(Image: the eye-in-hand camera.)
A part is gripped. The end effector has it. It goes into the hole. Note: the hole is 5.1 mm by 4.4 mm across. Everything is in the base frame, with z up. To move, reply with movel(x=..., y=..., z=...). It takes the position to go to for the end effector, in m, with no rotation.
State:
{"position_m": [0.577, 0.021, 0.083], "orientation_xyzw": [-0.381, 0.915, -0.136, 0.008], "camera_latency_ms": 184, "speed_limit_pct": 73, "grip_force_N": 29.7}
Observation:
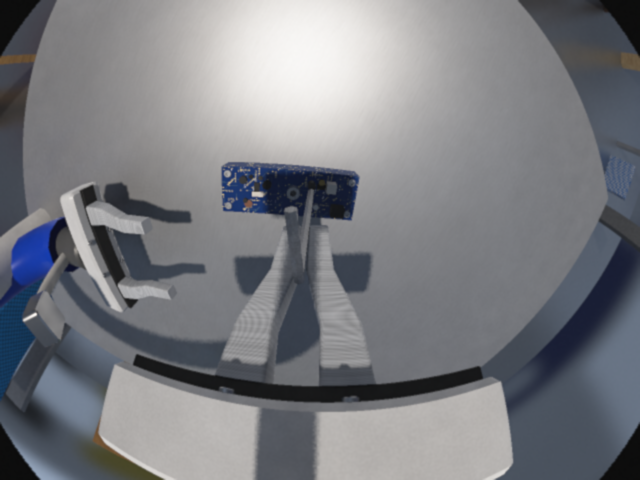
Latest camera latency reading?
184 ms
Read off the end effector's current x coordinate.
0.577 m
